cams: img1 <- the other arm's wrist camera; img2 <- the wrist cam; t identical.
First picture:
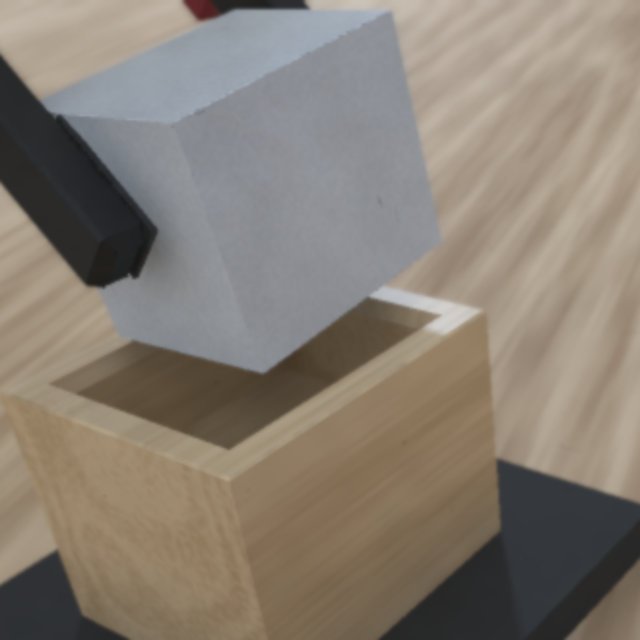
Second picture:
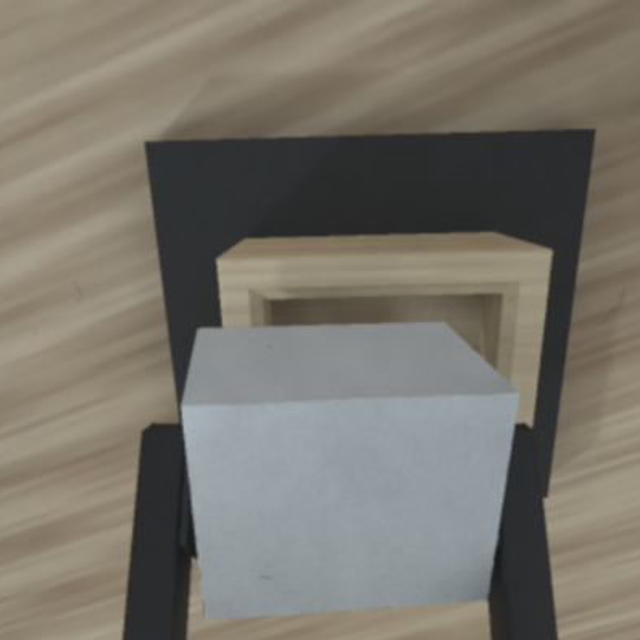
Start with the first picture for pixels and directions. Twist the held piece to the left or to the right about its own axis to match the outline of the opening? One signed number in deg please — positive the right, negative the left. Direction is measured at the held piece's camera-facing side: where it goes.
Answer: 1
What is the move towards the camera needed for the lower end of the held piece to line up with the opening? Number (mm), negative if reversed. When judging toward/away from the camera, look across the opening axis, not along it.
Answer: 9
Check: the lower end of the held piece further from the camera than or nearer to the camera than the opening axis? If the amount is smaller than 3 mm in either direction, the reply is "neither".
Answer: Further
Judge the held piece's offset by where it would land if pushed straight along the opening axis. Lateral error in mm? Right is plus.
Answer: 6 mm
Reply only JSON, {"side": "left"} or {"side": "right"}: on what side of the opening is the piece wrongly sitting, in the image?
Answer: {"side": "right"}
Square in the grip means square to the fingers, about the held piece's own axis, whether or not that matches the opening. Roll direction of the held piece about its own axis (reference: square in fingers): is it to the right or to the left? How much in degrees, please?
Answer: 0 deg
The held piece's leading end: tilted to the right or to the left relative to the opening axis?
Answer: Right
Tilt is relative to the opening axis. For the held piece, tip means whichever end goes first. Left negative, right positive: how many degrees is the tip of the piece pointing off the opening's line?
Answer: 7°
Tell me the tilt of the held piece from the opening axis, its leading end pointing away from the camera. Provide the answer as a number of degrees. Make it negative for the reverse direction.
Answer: 1
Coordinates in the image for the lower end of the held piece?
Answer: x=283, y=289
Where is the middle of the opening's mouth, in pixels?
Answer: x=251, y=348
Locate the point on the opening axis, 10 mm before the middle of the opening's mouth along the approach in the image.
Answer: x=237, y=279
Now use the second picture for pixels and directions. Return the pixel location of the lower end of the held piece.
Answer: x=323, y=415
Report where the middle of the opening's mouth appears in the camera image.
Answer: x=382, y=391
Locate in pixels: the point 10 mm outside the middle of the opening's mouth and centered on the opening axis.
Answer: x=387, y=410
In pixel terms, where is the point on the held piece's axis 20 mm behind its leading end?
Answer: x=339, y=471
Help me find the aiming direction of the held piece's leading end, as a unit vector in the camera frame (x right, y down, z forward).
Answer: [-0.11, -0.47, 0.87]
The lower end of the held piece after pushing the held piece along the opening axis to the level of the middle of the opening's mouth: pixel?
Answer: x=323, y=406
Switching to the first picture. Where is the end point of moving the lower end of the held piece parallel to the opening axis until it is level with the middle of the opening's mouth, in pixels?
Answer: x=288, y=317
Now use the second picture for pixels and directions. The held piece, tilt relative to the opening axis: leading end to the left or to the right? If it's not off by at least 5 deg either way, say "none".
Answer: Left
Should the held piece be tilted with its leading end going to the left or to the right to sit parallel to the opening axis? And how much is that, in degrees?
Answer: 6 deg right
